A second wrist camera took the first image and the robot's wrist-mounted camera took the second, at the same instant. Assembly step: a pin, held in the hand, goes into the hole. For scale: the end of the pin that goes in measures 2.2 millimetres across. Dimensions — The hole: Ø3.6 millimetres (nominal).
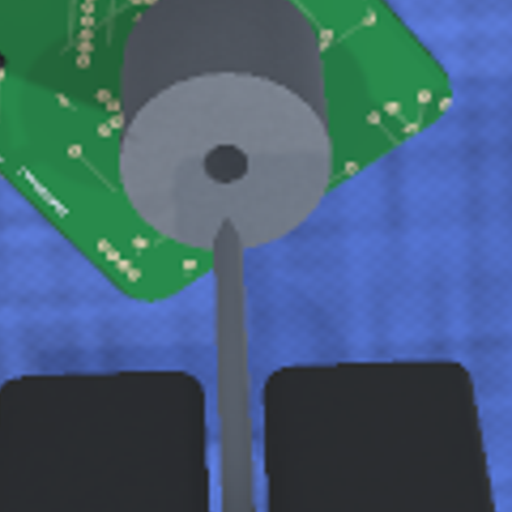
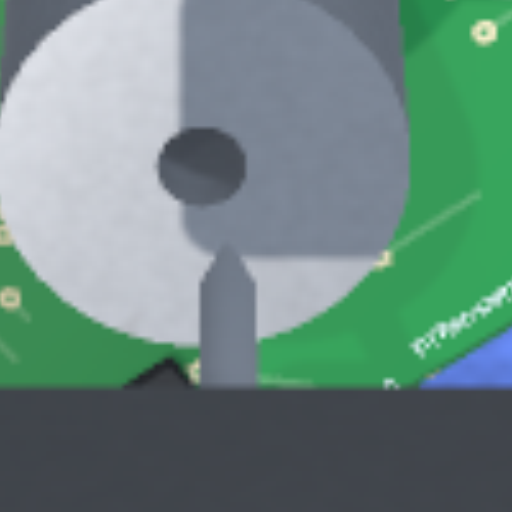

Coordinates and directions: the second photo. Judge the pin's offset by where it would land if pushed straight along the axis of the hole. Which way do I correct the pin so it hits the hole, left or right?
left

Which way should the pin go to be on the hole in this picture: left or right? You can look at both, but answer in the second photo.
left
